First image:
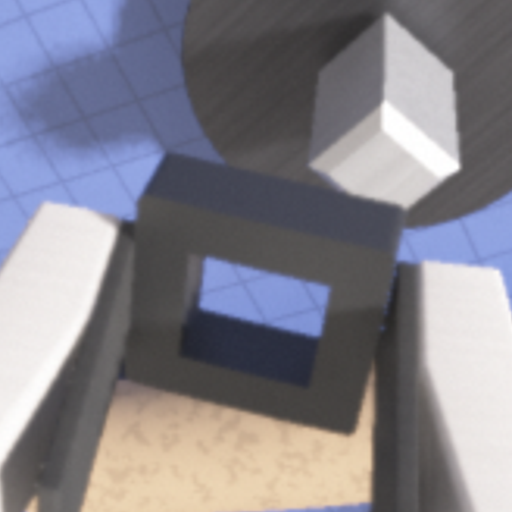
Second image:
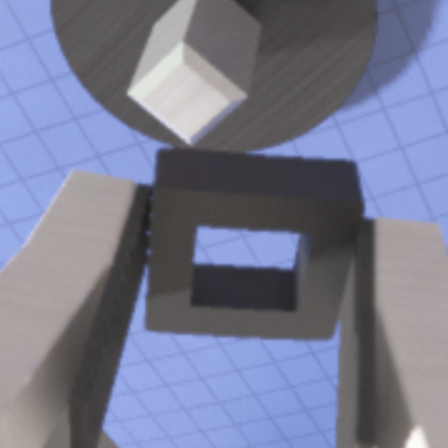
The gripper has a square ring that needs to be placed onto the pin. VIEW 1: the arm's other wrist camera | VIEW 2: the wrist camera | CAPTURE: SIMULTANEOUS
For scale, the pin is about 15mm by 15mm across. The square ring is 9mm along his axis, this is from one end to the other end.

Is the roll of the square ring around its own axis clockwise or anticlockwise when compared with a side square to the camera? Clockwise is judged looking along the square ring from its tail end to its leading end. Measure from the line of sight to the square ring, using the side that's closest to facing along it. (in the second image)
Clockwise
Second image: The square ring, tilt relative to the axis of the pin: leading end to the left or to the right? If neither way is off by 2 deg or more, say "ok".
Left
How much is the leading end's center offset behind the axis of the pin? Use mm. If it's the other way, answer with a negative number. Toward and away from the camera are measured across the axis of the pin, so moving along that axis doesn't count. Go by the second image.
1.4
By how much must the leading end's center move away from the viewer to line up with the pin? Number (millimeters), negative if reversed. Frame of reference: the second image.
-1.4
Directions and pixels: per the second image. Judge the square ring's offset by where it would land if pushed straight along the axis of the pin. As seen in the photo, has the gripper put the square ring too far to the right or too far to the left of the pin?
It has put it too far to the right.
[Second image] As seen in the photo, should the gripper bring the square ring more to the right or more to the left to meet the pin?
It should bring it more to the left.
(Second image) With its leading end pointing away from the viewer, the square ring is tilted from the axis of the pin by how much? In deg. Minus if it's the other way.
-1
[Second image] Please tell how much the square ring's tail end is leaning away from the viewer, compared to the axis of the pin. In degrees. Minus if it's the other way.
1
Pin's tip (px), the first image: (383, 175)
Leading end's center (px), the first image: (269, 274)
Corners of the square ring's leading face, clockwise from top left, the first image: (162, 148), (409, 204), (367, 386), (147, 332)
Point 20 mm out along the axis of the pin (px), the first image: (381, 267)
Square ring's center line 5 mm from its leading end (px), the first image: (259, 300)
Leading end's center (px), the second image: (247, 227)
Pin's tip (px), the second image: (185, 101)
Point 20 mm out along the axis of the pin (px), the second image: (165, 170)
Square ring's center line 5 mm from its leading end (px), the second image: (248, 251)
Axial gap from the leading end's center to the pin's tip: 27.4 mm
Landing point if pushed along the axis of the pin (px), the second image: (263, 125)
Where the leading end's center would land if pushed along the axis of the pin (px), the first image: (288, 146)
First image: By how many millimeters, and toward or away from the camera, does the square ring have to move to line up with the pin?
3.6 mm away from the camera.
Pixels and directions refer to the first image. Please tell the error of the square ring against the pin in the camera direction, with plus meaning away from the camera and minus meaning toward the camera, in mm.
-3.6 mm
